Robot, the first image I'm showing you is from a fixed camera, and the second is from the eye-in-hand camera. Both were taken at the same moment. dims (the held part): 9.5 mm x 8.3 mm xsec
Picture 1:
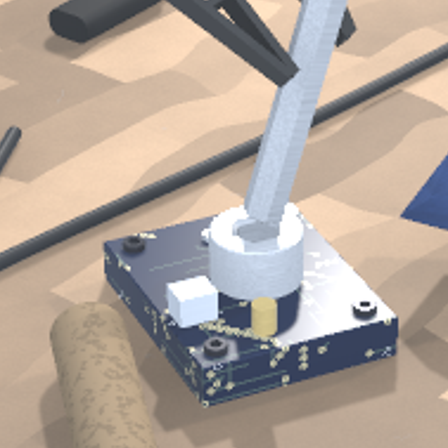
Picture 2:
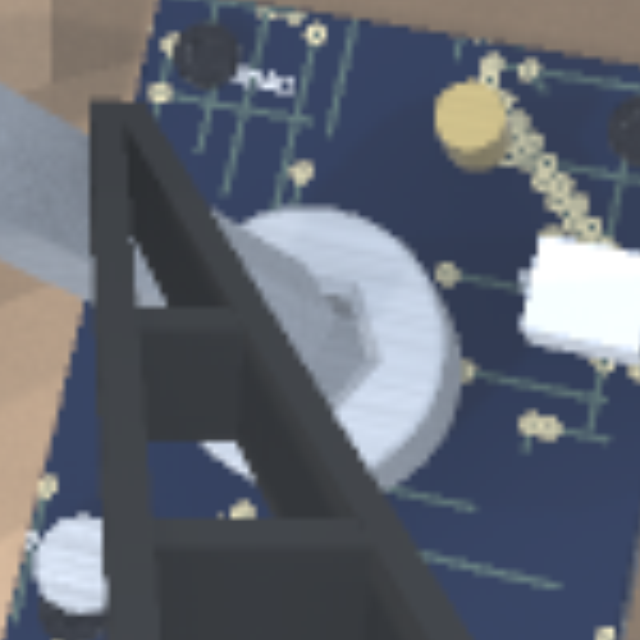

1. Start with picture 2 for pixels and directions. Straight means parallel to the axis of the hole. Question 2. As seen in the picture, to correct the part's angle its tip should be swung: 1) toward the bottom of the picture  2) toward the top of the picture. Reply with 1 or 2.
2
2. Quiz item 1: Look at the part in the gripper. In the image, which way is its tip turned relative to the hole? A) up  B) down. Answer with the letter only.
B
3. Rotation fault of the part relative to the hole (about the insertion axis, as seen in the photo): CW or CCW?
CCW
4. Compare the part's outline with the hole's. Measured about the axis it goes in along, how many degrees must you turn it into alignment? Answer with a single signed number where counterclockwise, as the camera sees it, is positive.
-14 degrees
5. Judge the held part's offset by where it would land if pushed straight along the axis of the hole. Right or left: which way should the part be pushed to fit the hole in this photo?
It should be pushed to the right.
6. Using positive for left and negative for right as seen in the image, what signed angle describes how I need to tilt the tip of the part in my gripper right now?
16°
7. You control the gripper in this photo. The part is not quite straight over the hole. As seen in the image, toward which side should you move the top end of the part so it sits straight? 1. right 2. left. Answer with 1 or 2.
1
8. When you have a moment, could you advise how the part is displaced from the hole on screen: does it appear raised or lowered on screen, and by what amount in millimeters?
Raised, 0.9 mm
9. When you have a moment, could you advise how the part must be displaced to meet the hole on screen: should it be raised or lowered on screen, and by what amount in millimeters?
Lowered, 0.9 mm
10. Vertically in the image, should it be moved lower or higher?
Lower
